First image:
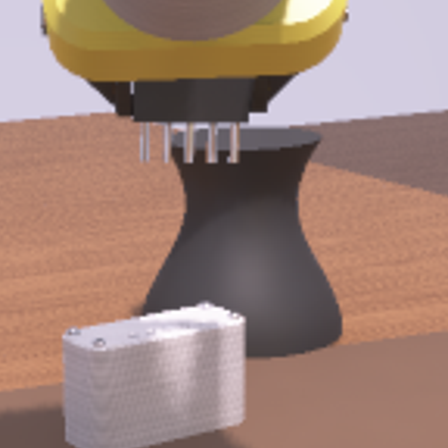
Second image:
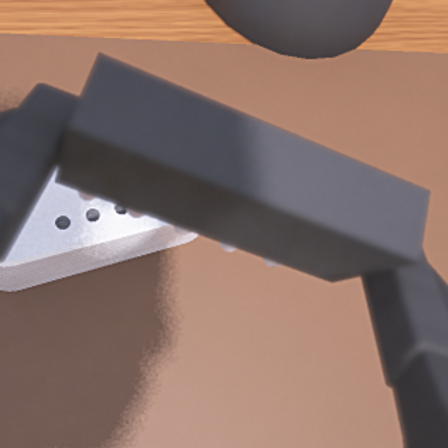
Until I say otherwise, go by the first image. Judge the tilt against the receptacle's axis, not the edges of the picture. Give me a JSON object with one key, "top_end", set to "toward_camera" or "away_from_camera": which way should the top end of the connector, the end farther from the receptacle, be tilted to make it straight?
{"top_end": "away_from_camera"}
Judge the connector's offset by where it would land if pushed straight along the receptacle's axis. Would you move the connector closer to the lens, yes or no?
No
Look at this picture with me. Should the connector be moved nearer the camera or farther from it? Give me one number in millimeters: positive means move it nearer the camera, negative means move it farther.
-21 mm
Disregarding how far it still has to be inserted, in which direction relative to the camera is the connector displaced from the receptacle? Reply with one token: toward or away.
toward
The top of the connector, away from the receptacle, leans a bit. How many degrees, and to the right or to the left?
2° to the right
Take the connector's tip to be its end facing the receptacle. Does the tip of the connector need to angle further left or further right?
Further right
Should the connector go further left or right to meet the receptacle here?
left
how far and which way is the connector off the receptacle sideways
8 mm right
